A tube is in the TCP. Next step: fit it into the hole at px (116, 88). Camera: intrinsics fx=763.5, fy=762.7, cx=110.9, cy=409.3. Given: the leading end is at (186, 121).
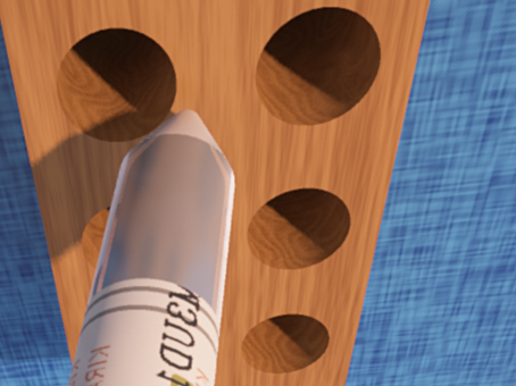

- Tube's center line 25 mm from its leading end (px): (175, 185)
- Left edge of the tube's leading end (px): (173, 121)
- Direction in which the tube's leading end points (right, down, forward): [0.16, -0.81, 0.56]
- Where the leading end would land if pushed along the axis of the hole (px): (185, 106)
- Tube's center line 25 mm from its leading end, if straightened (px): (193, 180)

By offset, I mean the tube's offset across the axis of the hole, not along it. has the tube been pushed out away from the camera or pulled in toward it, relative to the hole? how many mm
pushed out away from the camera, 6.5 mm

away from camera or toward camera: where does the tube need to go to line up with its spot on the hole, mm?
toward camera, 6.5 mm

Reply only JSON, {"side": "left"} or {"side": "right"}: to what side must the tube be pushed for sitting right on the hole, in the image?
{"side": "left"}

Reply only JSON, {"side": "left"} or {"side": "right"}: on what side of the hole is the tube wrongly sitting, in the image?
{"side": "right"}

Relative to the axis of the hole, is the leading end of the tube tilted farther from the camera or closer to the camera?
Closer

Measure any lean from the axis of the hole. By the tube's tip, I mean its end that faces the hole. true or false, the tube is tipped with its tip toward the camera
true

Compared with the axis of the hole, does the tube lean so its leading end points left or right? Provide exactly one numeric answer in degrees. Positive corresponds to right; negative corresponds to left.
9.5
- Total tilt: 9.9°
